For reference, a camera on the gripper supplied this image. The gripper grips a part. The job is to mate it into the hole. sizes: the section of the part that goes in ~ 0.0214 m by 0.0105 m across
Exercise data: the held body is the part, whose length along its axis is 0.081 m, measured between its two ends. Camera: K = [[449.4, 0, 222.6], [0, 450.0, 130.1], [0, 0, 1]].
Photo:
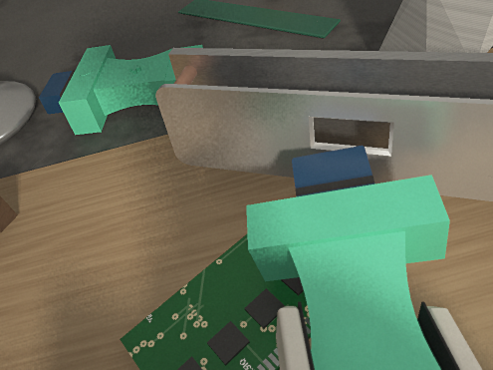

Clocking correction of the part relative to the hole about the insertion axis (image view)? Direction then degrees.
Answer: CW 5 deg

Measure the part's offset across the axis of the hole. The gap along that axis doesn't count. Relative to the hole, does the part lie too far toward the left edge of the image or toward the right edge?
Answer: It lies too far toward the left edge.

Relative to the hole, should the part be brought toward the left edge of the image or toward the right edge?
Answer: It should be brought toward the right edge.

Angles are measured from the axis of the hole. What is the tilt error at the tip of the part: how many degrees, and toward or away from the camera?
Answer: 5° toward the camera

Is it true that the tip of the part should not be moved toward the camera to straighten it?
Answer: Yes

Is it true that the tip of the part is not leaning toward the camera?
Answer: No

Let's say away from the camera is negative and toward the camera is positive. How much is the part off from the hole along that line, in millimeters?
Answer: -8 mm

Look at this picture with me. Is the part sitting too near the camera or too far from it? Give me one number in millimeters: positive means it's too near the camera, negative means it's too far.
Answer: -8 mm

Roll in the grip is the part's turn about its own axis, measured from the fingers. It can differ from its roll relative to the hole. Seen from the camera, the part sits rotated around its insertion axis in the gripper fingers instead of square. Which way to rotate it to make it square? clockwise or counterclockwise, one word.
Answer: clockwise

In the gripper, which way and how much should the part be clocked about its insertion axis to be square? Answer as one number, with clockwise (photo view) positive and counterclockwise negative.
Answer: 17°

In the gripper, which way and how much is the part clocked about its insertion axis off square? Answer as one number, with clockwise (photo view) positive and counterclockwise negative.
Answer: -17°

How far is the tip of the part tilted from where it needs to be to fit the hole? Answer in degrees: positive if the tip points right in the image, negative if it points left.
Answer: -19°

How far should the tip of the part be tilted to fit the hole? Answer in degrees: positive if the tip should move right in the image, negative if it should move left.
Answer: +19°

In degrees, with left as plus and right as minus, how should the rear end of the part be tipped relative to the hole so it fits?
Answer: +19°
